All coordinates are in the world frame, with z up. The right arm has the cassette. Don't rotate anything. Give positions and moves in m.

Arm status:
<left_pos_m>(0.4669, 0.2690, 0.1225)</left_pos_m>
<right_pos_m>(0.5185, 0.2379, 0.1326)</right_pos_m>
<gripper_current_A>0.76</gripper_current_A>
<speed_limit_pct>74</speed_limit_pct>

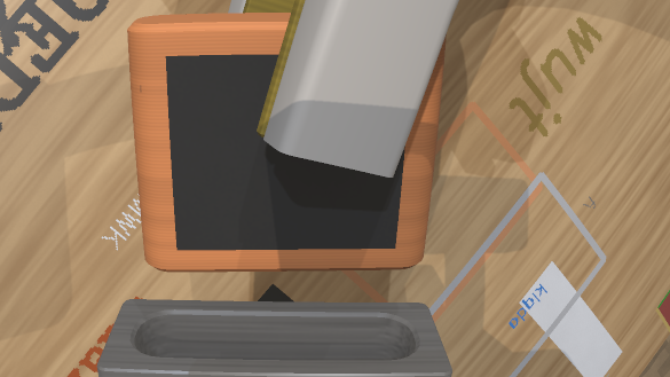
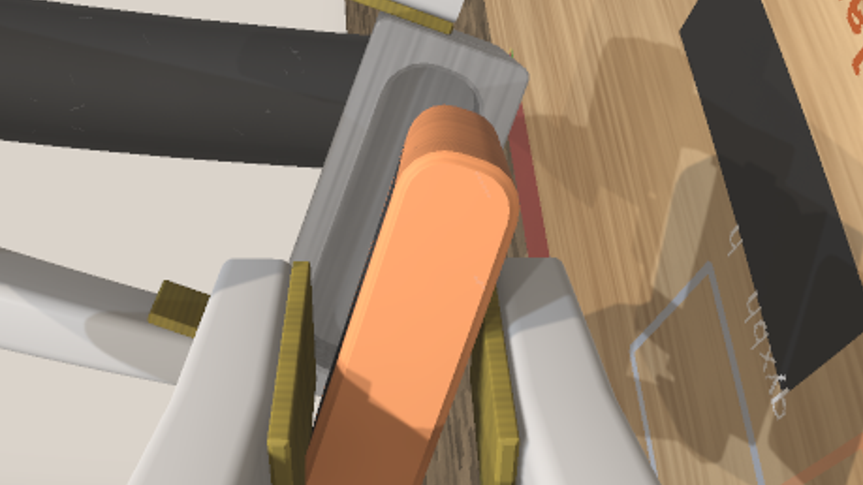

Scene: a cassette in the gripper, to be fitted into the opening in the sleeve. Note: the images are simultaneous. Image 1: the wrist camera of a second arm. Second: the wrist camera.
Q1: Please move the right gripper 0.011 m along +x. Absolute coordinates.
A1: (0.5295, 0.2379, 0.1326)

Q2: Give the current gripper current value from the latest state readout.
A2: 0.76 A
